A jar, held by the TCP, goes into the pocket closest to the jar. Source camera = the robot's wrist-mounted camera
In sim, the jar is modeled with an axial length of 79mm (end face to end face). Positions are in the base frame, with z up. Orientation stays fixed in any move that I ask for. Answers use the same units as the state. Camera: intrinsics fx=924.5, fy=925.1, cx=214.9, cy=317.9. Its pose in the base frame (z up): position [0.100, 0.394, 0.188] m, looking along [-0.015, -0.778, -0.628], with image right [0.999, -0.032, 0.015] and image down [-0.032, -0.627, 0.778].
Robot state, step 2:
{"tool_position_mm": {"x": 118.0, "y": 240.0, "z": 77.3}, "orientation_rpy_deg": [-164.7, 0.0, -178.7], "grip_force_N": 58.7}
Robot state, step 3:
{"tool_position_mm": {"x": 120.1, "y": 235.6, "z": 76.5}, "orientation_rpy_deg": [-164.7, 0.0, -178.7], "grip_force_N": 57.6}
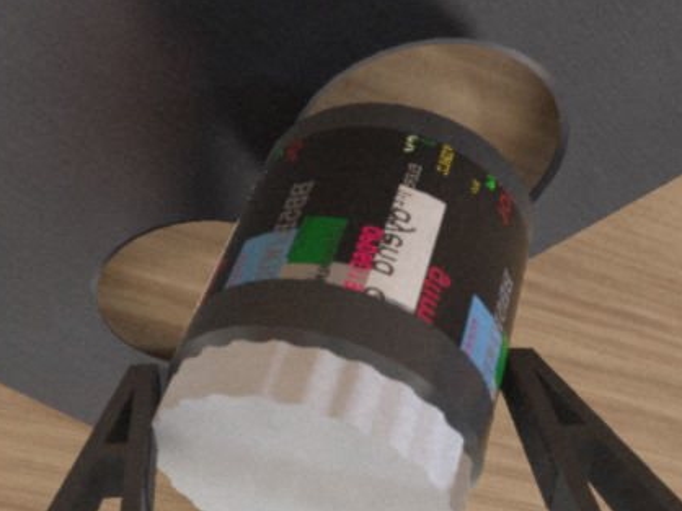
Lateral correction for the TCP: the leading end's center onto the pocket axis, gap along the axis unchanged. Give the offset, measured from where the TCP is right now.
{"x": 9.7, "y": -0.2, "z": 0.0}
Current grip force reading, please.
57.6 N
